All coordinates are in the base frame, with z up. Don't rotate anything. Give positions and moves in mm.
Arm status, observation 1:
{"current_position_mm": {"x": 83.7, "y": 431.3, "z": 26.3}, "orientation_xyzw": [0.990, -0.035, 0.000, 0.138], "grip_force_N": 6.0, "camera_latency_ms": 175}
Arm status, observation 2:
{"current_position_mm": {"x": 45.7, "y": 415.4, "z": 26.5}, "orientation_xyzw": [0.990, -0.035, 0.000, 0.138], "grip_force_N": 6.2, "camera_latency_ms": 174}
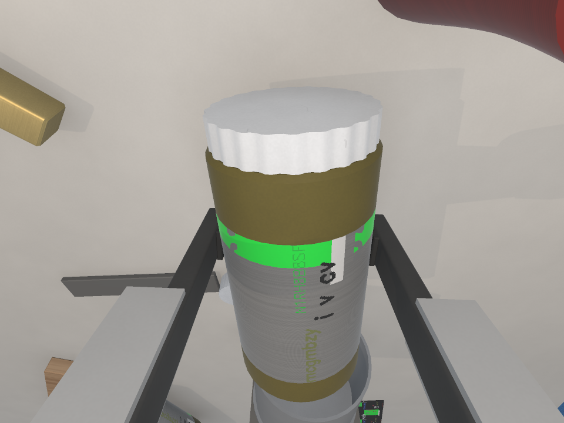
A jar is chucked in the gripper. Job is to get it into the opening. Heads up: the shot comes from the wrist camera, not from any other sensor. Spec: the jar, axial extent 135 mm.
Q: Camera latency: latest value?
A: 174 ms

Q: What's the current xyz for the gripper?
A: {"x": 45.7, "y": 415.4, "z": 26.5}
